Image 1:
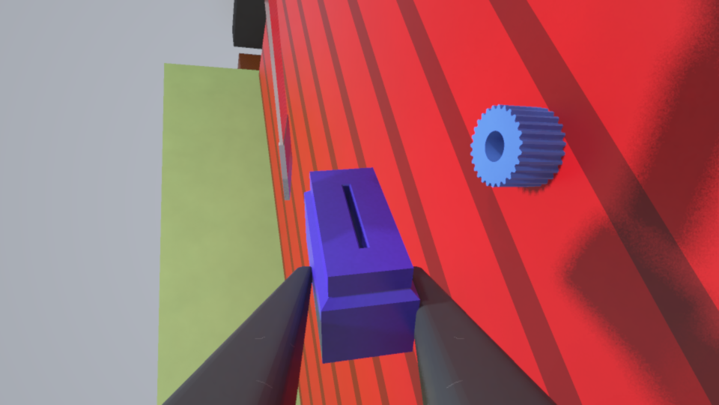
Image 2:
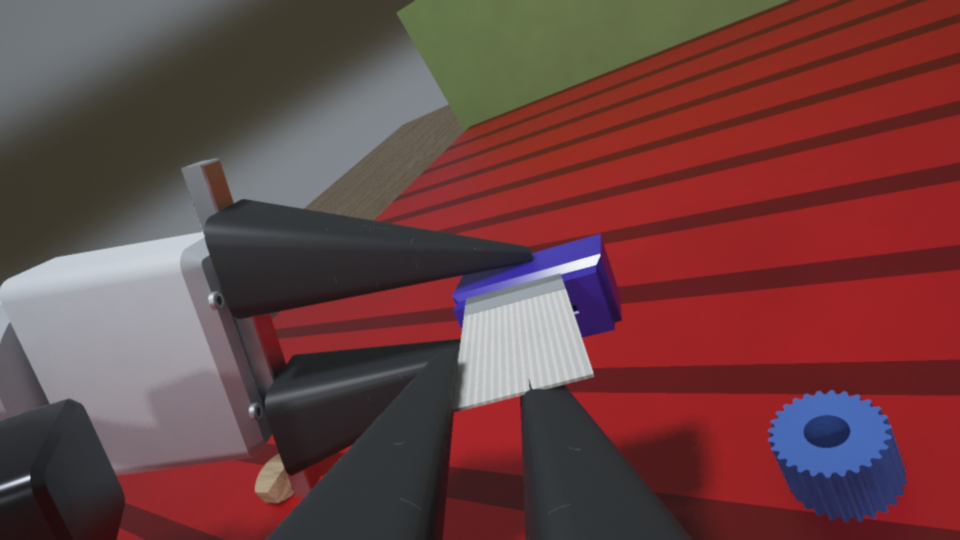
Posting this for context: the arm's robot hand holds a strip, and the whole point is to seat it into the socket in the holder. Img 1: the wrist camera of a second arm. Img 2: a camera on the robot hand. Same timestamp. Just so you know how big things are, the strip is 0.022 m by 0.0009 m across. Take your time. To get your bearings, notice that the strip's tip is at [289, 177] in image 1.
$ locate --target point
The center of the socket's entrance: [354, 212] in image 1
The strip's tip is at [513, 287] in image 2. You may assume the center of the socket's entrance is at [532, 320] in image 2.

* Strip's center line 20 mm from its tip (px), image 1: [278, 73]
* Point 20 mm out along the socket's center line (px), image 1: [356, 125]
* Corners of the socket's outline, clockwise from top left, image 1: [342, 184], [349, 184], [368, 246], [360, 247]
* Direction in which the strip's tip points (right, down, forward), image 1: [0.03, 0.91, 0.41]
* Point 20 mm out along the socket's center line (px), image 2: [522, 362]
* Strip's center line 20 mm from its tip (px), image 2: [516, 322]
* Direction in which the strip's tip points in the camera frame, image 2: [0.02, -0.31, 0.95]
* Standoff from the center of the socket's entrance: 9.1 mm
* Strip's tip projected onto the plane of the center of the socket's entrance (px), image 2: [518, 272]
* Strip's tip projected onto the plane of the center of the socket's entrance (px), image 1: [291, 215]

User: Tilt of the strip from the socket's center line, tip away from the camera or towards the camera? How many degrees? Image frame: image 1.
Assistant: 10° towards

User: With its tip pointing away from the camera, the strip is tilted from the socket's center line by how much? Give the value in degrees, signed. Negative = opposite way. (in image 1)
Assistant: -10

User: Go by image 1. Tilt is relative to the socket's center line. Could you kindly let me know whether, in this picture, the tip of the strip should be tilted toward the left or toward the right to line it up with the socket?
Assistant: The tip should be tilted toward the left.

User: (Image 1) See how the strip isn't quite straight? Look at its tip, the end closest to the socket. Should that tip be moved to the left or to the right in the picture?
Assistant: Left

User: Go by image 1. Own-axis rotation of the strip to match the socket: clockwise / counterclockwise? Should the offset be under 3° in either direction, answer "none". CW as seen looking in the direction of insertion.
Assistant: Counterclockwise

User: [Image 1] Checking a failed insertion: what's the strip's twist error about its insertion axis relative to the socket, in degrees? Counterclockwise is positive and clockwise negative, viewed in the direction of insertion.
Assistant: -4°

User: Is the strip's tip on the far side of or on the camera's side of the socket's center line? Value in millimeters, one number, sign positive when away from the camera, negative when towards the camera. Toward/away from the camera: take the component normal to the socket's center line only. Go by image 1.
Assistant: -0.3

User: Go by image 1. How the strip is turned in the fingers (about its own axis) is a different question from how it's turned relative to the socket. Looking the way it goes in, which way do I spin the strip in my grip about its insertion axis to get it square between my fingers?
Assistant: Clockwise
